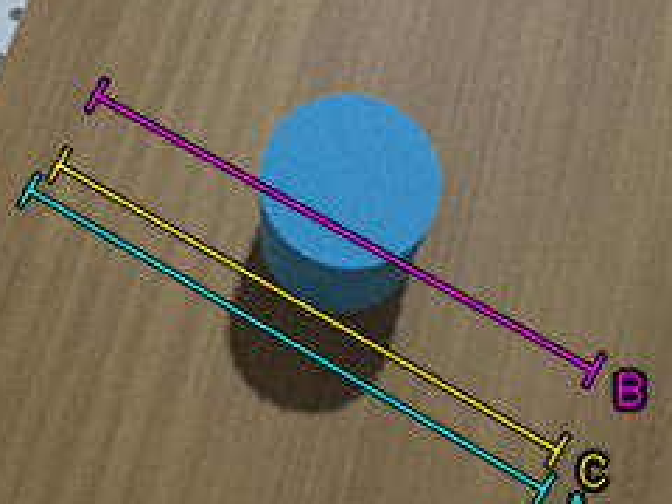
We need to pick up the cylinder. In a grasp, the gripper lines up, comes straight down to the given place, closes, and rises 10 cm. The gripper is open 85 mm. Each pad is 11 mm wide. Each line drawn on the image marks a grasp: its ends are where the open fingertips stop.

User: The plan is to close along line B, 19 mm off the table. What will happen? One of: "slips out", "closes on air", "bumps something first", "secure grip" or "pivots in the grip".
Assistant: secure grip
